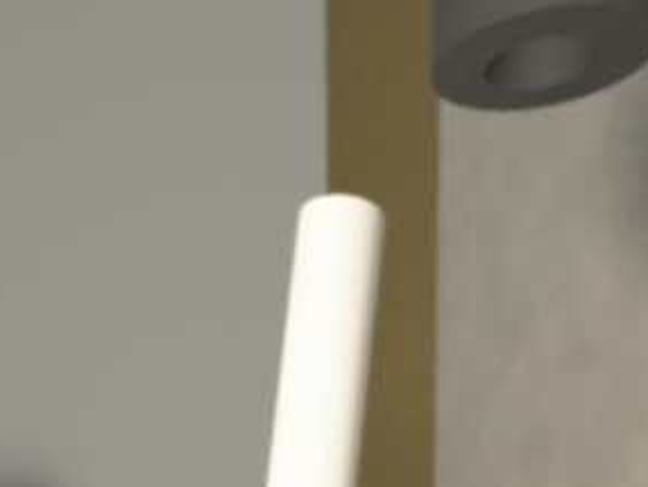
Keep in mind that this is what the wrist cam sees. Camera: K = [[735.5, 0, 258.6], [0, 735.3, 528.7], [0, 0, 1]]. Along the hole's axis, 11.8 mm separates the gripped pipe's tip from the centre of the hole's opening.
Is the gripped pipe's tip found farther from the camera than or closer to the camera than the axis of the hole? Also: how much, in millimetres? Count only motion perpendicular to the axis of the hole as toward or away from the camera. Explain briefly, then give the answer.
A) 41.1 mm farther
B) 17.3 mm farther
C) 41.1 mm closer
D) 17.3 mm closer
Tip at (342, 218), hole at (540, 65)
Gap along the axis ≈ 11.8 mm
Pushed straight in, it lands at (341, 140)
Its miss has a component of 51.5 px farther from the camera
Scale that way ≈ 2.97 px/mm
Offset = 51.5 / 2.97 = 17.3 mm
Answer: B
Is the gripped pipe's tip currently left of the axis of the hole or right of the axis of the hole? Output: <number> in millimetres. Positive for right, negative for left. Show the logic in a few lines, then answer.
Tip at (342, 218), hole at (540, 65)
Gap along the axis ≈ 11.8 mm
Pushed straight in, it lands at (341, 140)
Its miss has a component of 197.5 px left
Scale that way ≈ 7.23 px/mm
Offset = 197.5 / 7.23 = 27.3 mm
Answer: -27.3
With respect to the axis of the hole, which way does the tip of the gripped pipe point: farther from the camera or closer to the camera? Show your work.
If it were straight, the gripped pipe would be seen about 75° from end-on
It's seen about 63° from end-on
Its rear end leans 75 - 63 = 12° closer to the camera, so its tip points farther from the camera
Answer: Farther
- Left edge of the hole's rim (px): (484, 72)
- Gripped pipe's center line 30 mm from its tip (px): (321, 401)
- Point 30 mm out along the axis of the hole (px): (534, 307)
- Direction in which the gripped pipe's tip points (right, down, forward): [0.12, -0.99, 0.07]
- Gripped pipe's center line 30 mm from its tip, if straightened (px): (343, 407)
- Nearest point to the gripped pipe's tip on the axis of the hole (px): (538, 163)
